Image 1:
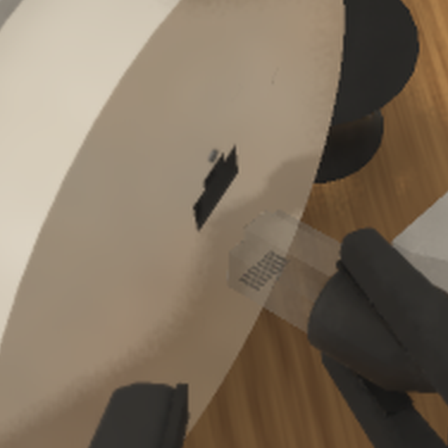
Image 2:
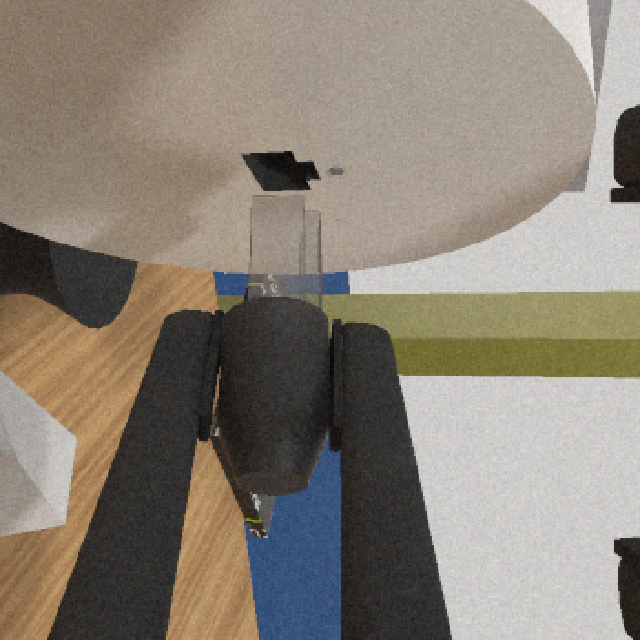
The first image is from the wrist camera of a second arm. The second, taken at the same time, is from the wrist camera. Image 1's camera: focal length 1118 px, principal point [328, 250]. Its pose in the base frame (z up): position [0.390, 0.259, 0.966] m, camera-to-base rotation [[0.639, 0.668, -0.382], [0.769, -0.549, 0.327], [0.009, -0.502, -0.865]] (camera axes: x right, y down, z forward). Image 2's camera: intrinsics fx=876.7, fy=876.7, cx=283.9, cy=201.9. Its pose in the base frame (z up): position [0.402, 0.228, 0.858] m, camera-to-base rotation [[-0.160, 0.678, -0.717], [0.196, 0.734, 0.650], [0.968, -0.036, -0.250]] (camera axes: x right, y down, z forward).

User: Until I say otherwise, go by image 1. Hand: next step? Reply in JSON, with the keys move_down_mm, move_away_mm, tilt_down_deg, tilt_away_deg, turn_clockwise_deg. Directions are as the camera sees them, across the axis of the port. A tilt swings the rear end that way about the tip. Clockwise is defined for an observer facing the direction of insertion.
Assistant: {"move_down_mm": -5.5, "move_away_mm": 6.0, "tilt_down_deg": -5, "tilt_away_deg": 9, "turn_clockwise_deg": -16}
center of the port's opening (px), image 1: [216, 189]
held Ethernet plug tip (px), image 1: [252, 246]
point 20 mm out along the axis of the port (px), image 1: [335, 241]
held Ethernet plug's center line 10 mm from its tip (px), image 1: [309, 279]
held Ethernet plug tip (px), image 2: [277, 219]
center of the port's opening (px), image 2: [277, 172]
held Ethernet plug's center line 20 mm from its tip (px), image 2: [274, 363]
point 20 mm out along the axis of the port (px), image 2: [266, 306]
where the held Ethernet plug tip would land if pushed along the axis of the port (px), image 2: [282, 146]
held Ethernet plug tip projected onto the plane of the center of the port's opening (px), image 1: [188, 217]

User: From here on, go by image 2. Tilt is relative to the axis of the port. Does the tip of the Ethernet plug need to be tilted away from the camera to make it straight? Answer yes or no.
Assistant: no

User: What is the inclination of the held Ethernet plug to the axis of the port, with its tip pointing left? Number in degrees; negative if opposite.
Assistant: 3.1
